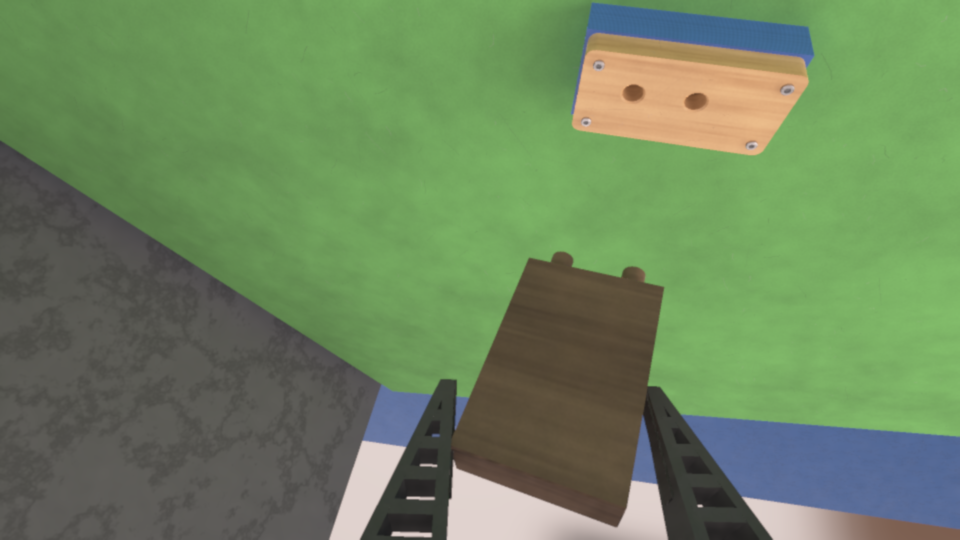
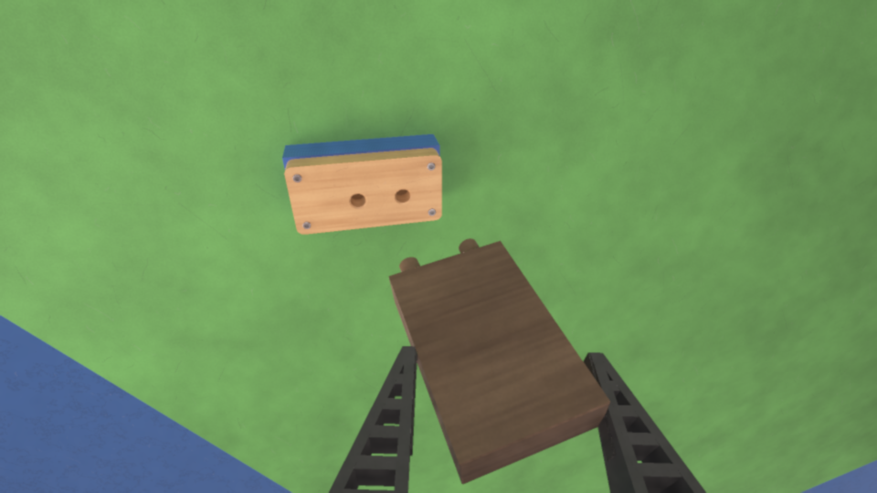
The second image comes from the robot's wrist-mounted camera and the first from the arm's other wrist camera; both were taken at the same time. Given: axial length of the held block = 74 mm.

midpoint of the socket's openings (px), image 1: (663, 98)
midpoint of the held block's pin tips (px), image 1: (598, 265)
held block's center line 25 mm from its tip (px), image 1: (580, 324)
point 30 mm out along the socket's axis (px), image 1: (661, 155)
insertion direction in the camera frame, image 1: [0.22, -0.84, 0.50]
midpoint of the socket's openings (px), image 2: (380, 198)
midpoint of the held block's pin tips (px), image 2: (438, 253)
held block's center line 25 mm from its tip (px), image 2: (463, 303)
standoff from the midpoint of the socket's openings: 71.6 mm
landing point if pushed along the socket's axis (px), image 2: (409, 174)
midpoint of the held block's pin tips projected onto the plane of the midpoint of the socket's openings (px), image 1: (614, 117)
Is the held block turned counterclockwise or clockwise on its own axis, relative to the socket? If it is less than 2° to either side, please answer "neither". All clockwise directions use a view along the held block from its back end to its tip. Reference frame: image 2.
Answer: counterclockwise
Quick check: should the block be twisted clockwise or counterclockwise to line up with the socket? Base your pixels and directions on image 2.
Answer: clockwise
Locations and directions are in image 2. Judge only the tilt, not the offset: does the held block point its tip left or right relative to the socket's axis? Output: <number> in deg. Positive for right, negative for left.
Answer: -7
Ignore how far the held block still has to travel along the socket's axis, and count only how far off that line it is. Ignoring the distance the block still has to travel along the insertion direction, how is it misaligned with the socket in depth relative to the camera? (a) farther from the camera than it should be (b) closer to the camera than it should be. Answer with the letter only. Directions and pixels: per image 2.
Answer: b
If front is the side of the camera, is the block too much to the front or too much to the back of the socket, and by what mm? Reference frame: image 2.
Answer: Too much to the front, 8.9 mm.
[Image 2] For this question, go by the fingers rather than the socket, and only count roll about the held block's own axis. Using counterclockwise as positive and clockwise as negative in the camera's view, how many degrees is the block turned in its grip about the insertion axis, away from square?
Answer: +8°
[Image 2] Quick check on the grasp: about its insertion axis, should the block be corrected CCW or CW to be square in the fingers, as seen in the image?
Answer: CW
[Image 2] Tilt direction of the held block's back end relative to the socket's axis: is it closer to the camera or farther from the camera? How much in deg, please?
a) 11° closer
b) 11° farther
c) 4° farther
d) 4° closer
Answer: b
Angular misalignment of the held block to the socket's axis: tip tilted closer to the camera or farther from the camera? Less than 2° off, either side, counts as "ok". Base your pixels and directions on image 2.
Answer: closer
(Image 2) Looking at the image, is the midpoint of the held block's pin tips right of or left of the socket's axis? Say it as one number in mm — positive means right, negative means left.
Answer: 17.5
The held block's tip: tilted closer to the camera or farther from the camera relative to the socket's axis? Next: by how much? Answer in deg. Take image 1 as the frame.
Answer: 11° farther
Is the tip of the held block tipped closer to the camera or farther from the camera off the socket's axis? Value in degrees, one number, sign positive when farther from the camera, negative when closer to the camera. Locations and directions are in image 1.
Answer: 11
